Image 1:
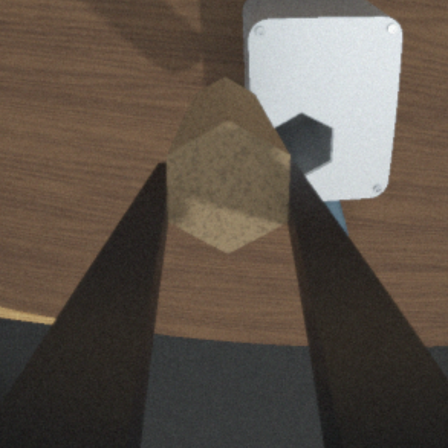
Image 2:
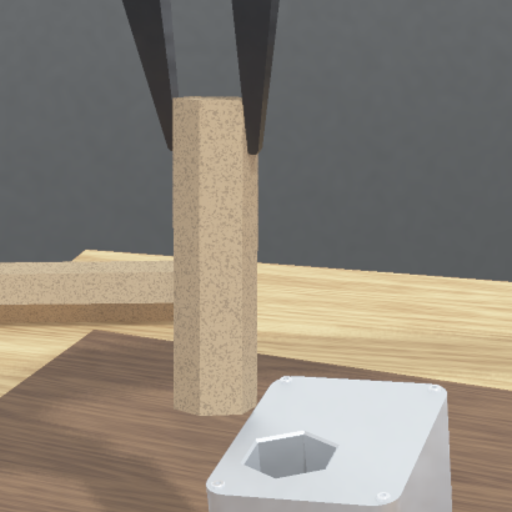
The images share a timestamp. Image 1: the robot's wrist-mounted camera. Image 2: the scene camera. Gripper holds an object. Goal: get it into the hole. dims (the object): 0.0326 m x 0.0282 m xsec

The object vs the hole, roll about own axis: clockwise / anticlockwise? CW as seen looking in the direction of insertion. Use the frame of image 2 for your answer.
Clockwise
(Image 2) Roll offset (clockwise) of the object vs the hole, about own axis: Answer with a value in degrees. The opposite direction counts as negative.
3
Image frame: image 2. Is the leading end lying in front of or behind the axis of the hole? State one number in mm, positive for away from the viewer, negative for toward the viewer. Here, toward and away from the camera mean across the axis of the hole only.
34
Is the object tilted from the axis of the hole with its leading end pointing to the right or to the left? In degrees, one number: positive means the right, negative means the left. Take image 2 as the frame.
-5
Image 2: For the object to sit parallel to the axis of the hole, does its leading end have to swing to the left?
No
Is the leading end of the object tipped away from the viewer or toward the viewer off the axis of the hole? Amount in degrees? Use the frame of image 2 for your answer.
Toward, 14°
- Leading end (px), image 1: (224, 111)
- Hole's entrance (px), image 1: (300, 146)
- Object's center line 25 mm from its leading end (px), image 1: (225, 120)
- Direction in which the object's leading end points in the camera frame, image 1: [0.00, -0.16, 0.99]
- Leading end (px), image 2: (215, 407)
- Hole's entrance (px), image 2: (290, 453)
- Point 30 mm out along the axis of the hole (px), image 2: (284, 381)
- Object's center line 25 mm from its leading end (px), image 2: (215, 344)
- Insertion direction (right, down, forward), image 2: [0.06, 0.92, 0.39]
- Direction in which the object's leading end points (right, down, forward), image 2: [-0.01, 0.99, 0.16]
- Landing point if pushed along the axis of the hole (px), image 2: (216, 419)
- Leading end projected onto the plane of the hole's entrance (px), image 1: (224, 107)
